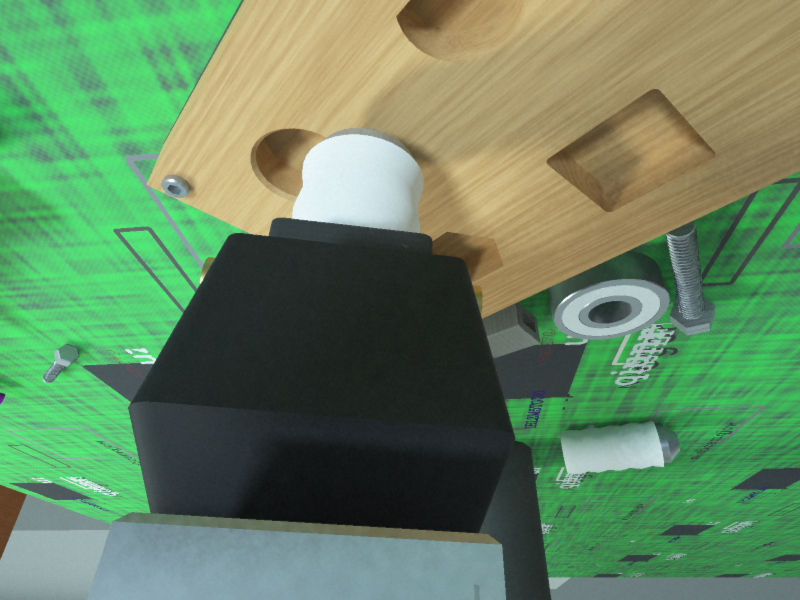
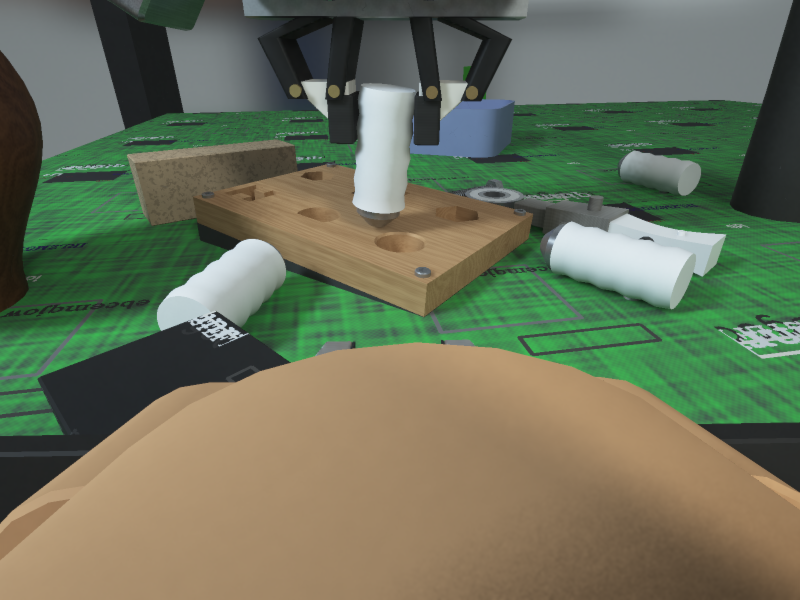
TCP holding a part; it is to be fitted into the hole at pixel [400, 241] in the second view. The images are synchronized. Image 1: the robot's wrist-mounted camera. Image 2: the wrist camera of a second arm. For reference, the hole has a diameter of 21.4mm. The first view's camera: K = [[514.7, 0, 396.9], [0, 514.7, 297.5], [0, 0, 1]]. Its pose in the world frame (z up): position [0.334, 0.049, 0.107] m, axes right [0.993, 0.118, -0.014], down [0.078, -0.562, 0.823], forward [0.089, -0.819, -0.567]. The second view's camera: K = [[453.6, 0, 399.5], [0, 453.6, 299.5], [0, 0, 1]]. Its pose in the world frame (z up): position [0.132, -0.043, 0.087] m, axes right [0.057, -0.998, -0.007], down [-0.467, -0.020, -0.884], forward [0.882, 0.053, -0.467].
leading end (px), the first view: [368, 144]
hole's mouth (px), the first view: [302, 169]
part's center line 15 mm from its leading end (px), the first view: [360, 201]
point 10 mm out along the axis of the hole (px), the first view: [295, 202]
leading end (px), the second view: [377, 223]
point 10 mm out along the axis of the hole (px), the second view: [401, 220]
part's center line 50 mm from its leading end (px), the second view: [386, 109]
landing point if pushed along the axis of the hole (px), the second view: [377, 227]
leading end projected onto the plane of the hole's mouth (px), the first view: [369, 137]
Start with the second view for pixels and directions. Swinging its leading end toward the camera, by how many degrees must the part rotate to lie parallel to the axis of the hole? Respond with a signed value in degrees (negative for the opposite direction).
1.5
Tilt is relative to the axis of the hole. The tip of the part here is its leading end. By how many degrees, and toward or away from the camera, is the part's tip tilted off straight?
1.5 degrees, away from the camera.
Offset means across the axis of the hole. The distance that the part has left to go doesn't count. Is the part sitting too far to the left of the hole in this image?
Yes
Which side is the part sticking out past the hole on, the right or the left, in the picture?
left
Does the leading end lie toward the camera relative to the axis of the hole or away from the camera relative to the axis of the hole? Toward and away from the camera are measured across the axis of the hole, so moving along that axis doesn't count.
away
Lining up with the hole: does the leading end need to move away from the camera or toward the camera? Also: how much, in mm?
toward, 15 mm
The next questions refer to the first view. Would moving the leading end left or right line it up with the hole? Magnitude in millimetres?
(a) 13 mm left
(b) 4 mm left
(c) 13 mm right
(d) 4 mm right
a
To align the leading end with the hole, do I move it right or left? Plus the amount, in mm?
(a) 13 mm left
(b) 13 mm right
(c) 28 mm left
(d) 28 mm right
a
